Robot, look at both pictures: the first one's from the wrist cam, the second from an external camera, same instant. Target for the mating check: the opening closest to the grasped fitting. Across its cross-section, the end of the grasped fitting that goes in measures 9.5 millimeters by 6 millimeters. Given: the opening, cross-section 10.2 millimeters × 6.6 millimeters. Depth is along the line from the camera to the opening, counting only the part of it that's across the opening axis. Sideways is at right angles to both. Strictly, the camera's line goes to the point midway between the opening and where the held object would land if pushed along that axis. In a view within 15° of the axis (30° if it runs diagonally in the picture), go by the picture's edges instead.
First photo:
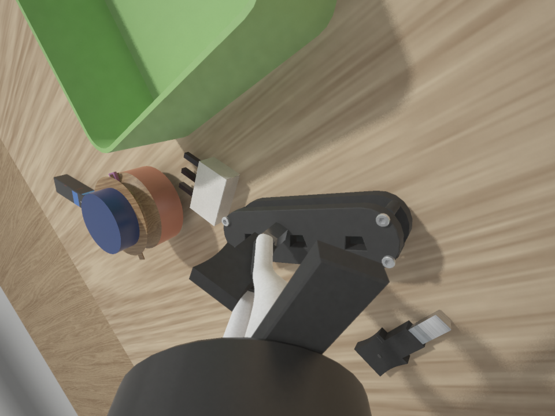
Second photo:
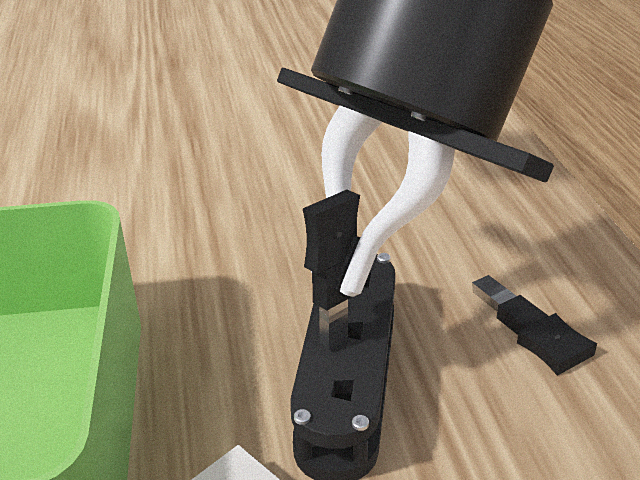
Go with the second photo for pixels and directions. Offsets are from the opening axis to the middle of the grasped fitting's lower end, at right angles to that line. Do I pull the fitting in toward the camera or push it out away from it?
Push it out away from the camera, 7 mm.
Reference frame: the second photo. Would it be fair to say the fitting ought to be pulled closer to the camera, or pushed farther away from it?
pushed
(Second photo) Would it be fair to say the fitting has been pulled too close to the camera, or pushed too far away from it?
pulled
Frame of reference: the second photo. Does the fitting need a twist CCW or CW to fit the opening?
It needs a 37.5° twist CCW.
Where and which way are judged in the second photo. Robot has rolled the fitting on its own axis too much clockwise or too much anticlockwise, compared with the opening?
clockwise
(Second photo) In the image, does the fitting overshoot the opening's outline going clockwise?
Yes.
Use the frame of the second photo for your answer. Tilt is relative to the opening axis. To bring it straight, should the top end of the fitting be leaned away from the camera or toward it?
Lean it 6.8 degrees toward the camera.
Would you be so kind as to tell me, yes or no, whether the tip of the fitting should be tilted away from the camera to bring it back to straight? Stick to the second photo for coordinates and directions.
Yes
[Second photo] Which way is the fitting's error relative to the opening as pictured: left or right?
Left
